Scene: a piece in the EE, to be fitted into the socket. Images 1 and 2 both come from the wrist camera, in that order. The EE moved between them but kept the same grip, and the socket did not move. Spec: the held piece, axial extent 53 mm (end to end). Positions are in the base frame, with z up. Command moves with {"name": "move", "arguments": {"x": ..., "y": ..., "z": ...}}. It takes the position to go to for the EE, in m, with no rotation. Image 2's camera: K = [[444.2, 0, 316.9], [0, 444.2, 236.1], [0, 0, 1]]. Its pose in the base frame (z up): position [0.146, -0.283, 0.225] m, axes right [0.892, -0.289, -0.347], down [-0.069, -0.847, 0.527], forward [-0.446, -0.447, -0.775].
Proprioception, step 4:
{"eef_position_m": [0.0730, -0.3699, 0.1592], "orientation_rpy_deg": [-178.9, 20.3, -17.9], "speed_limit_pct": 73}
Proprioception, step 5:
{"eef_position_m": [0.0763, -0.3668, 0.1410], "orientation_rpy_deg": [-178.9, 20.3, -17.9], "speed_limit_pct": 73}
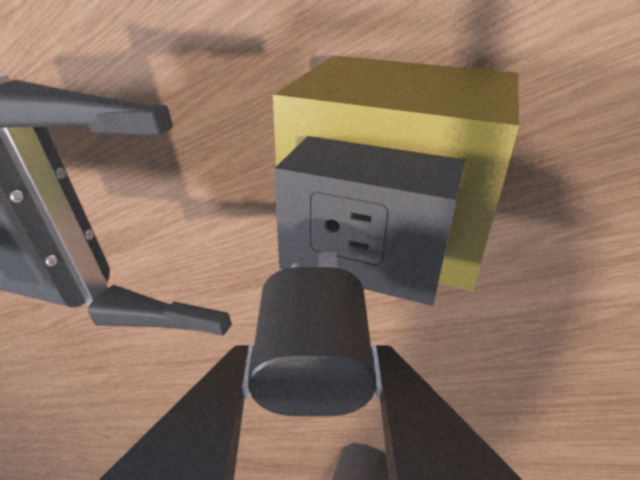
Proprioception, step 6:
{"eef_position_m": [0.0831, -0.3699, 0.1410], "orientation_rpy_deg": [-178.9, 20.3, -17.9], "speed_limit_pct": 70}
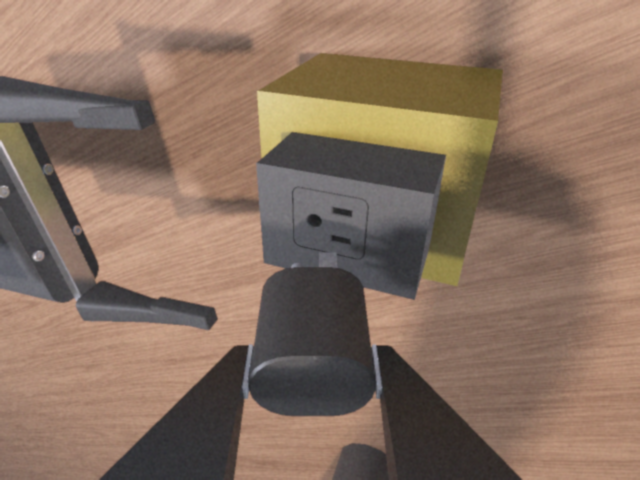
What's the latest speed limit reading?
70%
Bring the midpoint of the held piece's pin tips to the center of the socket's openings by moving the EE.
{"name": "move", "arguments": {"x": 0.0861, "y": -0.3612, "z": 0.1248}}
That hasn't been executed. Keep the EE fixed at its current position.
{"name": "move", "arguments": {"x": 0.0831, "y": -0.3699, "z": 0.1410}}
